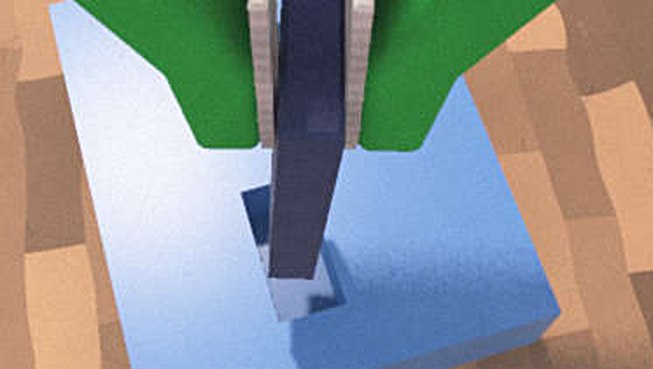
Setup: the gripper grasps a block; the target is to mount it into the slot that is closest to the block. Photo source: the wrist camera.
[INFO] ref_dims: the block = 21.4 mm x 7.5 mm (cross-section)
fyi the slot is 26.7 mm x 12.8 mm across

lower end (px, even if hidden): (291, 219)
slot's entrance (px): (291, 246)
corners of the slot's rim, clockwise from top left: (240, 192), (304, 174), (346, 303), (279, 323)
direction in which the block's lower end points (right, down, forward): [-0.03, 0.38, 0.93]
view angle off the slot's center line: 19 deg
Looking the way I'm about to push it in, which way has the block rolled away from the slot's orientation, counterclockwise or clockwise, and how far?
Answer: Clockwise, 18°.
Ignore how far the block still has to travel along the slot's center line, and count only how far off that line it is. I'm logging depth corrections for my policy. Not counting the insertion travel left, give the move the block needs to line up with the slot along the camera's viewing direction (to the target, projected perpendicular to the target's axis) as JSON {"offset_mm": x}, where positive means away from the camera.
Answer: {"offset_mm": 1}
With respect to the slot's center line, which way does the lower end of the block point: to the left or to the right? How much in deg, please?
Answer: left, 3 deg
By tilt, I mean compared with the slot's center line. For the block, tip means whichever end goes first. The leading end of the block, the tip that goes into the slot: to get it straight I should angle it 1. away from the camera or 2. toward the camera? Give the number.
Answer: 2
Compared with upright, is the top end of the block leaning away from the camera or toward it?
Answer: toward
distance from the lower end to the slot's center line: 1 mm
